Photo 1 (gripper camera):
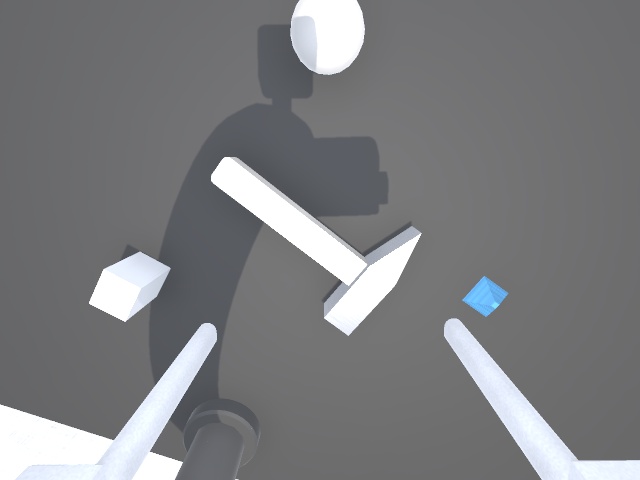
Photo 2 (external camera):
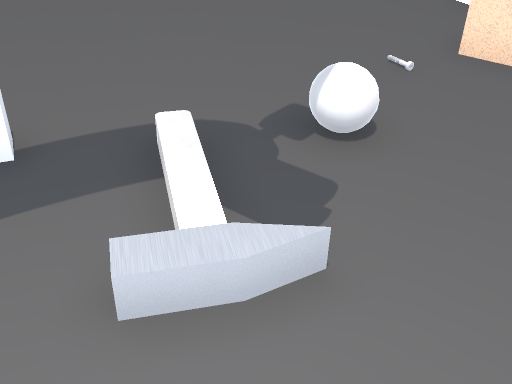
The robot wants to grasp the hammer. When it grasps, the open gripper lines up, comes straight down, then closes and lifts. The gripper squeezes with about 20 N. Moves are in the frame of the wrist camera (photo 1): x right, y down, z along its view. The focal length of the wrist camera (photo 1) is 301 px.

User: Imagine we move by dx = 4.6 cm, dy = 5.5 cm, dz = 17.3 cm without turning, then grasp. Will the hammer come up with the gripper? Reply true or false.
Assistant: false
